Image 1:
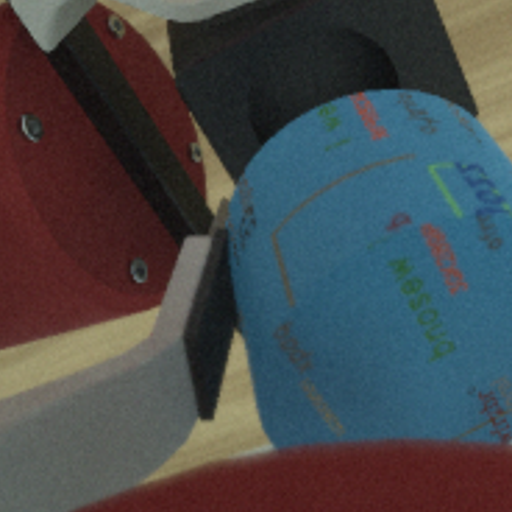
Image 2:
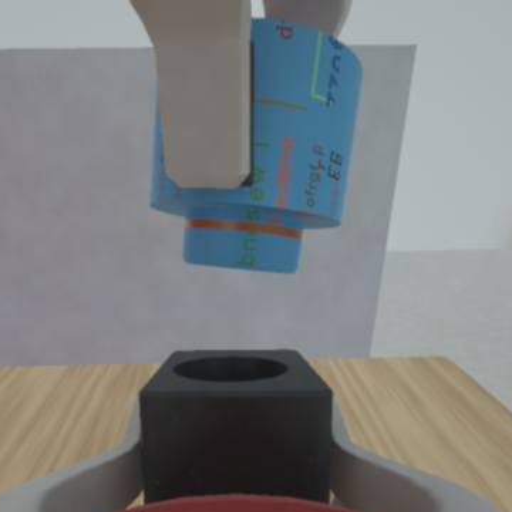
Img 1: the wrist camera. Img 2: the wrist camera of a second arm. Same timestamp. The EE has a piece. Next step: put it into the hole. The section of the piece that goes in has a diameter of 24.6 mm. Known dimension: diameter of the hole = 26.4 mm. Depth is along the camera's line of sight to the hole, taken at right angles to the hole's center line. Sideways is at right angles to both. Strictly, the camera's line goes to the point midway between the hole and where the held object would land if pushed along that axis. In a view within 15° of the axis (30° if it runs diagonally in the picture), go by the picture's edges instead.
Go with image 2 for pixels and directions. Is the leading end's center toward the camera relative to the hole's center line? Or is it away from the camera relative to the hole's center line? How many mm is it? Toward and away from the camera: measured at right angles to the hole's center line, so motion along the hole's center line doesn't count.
toward, 2.4 mm
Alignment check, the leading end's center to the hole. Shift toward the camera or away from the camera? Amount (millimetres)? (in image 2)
away, 2.4 mm
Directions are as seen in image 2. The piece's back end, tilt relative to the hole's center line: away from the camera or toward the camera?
toward
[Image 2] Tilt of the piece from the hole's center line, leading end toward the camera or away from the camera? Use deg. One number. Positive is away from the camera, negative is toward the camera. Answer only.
3
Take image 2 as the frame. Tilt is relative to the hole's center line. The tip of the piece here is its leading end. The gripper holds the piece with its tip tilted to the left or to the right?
The tip is tilted to the left.
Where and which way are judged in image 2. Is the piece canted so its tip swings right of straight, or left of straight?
Left
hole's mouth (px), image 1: (326, 102)
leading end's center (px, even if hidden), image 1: (351, 176)
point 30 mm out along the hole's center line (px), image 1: (375, 181)
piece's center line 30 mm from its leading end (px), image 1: (417, 319)
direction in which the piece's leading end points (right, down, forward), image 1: [-0.28, -0.50, 0.82]
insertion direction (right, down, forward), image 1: [-0.28, -0.39, 0.88]
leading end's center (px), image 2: (239, 268)
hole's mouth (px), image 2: (230, 367)
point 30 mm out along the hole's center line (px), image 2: (229, 231)
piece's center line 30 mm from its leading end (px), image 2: (255, 115)
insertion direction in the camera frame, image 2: [0.01, 0.99, 0.15]
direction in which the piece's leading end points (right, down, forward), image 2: [-0.10, 0.98, 0.20]
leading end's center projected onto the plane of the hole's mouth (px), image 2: (240, 369)
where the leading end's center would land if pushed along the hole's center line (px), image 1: (319, 118)
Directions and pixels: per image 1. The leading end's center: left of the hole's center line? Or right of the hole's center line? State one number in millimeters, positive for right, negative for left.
-2.5
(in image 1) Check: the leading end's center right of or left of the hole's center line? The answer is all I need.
left
